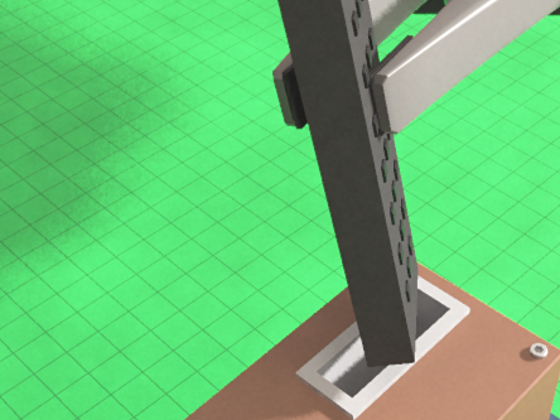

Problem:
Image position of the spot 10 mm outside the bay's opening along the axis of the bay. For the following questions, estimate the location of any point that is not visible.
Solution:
x=385, y=316
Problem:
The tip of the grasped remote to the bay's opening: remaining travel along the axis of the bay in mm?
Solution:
4.6 mm
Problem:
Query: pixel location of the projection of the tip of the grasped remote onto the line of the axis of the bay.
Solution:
x=385, y=328
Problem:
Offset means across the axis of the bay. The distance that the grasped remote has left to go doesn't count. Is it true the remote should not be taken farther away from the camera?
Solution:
Yes
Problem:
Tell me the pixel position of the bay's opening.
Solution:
x=385, y=339
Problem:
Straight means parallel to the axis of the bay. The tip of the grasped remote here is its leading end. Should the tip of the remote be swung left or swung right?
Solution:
It should be swung left.
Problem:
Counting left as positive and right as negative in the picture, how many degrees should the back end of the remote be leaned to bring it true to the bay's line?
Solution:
-10°
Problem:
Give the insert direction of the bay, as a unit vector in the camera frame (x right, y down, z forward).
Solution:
[0.00, 0.67, 0.74]
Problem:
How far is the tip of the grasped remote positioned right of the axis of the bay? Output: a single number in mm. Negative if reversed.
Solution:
2.7
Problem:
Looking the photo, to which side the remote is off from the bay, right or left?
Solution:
Right
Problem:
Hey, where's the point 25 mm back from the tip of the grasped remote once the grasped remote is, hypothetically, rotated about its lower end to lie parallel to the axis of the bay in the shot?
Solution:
x=396, y=255
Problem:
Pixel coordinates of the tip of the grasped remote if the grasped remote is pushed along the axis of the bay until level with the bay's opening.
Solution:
x=395, y=329
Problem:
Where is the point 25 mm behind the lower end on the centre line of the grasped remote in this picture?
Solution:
x=379, y=245
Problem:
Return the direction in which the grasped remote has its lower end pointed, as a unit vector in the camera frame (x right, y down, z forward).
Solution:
[0.18, 0.78, 0.60]
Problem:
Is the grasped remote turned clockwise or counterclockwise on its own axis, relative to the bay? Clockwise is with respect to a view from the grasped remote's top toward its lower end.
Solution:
Counterclockwise
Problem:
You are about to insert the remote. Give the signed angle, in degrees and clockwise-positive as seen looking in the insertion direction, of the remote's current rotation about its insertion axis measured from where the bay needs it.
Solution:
-39°
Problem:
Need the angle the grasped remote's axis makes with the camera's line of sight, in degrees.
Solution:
52
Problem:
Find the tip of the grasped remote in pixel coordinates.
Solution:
x=395, y=318
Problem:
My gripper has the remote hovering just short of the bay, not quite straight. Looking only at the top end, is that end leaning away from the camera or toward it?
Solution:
Away from the camera.
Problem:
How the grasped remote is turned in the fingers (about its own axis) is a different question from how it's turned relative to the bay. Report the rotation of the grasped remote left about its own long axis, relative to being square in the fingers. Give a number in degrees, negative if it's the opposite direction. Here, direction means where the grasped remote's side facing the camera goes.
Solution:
-23
